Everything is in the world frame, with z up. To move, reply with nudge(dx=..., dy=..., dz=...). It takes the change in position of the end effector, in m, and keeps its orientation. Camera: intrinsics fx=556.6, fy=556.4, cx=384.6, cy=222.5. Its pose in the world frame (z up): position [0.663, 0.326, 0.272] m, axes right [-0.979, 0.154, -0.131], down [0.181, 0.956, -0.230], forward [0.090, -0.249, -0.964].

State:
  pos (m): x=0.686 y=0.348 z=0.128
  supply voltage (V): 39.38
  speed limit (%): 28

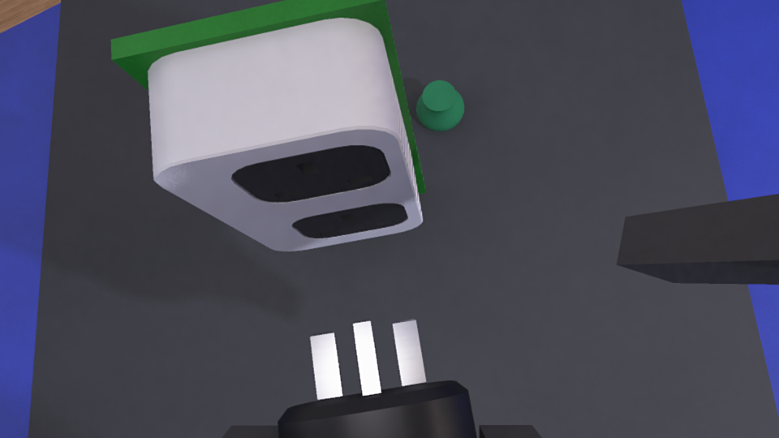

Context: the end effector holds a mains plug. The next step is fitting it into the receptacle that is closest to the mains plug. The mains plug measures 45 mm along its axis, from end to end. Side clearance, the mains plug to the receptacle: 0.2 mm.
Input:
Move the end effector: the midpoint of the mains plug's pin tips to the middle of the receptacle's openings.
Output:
nudge(dx=0.007, dy=-0.042, dz=-0.002)
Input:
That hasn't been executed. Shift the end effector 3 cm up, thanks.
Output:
nudge(dx=0.000, dy=0.000, dz=0.030)
